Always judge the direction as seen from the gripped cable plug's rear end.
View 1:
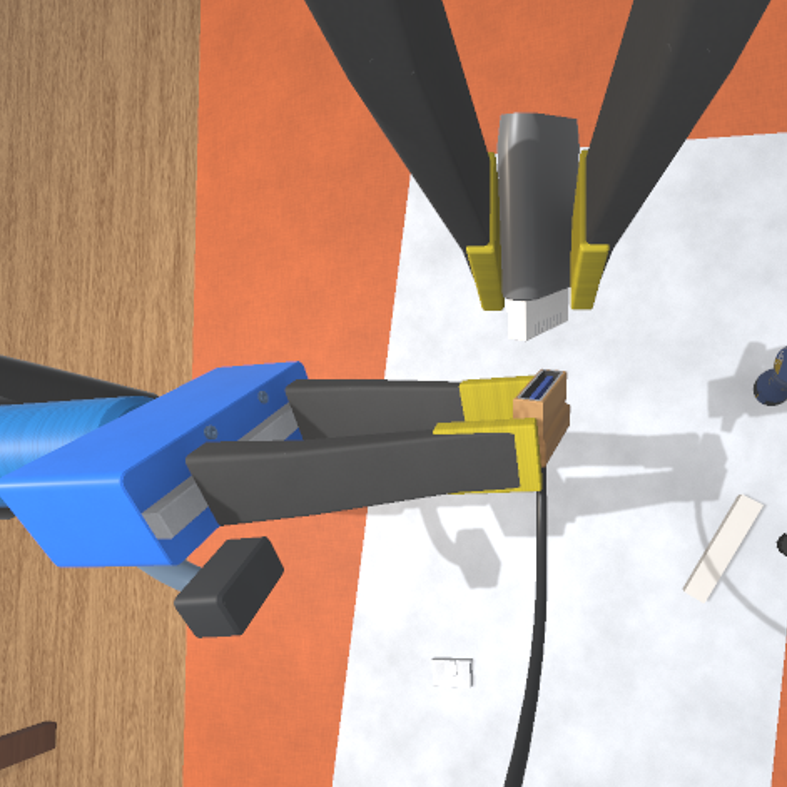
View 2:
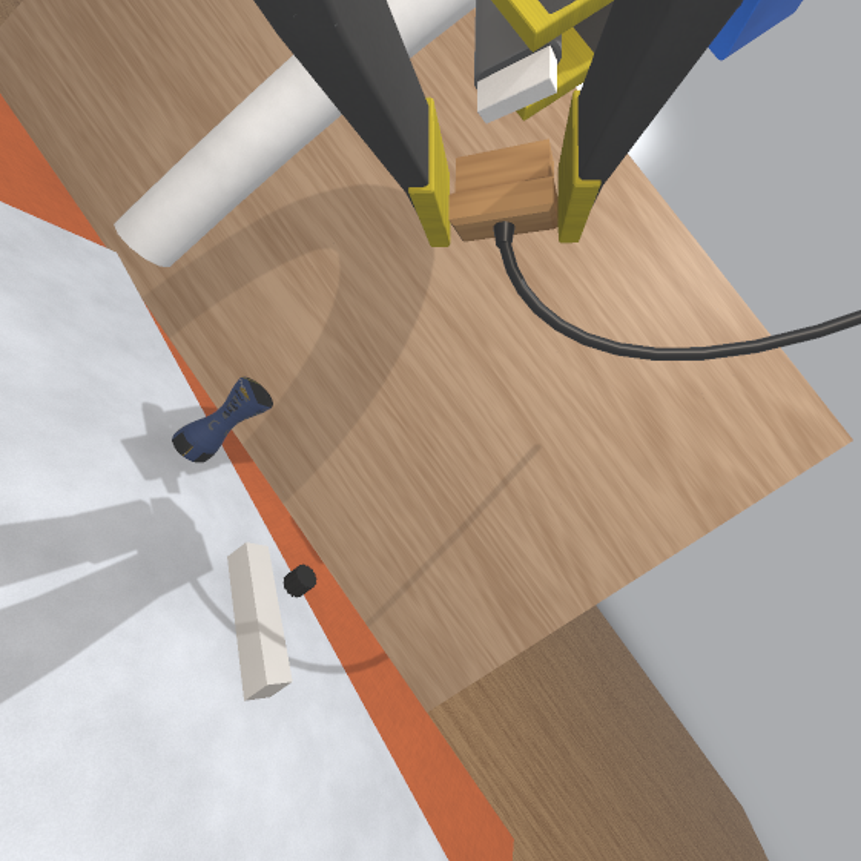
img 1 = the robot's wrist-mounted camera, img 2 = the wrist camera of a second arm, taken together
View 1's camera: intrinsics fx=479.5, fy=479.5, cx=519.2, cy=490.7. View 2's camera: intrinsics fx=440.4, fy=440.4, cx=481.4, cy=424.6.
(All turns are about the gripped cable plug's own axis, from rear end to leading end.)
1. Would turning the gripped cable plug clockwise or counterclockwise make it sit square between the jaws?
Counterclockwise
